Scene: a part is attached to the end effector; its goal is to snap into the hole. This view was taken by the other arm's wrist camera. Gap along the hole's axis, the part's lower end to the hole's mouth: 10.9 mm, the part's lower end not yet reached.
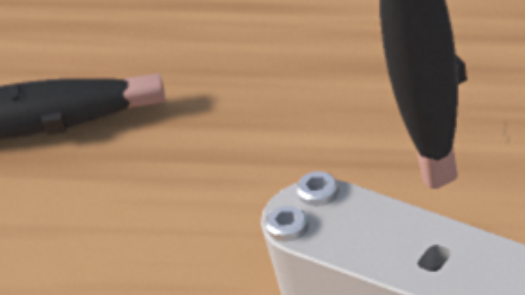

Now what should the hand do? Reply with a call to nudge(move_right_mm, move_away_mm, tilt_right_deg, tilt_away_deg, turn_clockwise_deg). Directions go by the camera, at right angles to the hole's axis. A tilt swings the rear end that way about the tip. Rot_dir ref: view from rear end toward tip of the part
nudge(-2.5, -3.9, 0, 2, -27)
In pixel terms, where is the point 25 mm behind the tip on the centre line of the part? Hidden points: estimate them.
(416, 29)
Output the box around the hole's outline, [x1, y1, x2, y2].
[417, 245, 451, 271]
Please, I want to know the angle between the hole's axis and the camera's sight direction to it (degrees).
45°
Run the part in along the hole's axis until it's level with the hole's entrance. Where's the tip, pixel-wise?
(449, 235)
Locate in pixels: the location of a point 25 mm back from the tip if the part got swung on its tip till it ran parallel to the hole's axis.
(416, 25)
